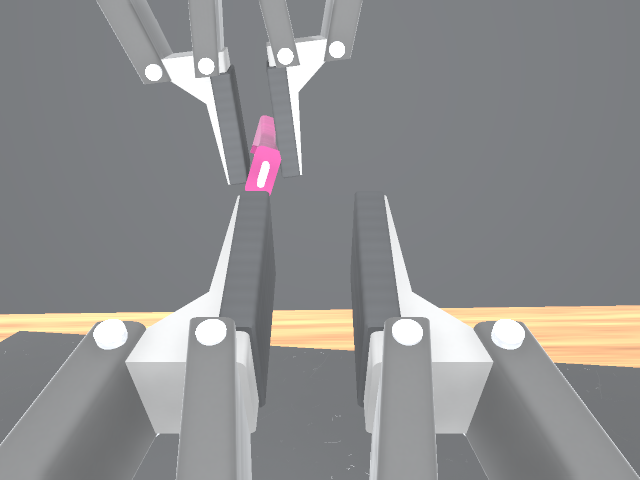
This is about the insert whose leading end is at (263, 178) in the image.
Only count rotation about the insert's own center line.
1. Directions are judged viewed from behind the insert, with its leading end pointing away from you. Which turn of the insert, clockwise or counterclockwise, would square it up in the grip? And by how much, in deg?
25° clockwise

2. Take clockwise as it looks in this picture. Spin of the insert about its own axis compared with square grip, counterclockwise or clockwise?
Clockwise

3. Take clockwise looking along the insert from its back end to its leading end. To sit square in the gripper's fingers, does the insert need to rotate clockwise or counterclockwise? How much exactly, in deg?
25° clockwise

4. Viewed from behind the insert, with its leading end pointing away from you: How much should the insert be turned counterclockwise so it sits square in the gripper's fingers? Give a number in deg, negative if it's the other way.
-25

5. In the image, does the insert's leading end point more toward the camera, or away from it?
Toward
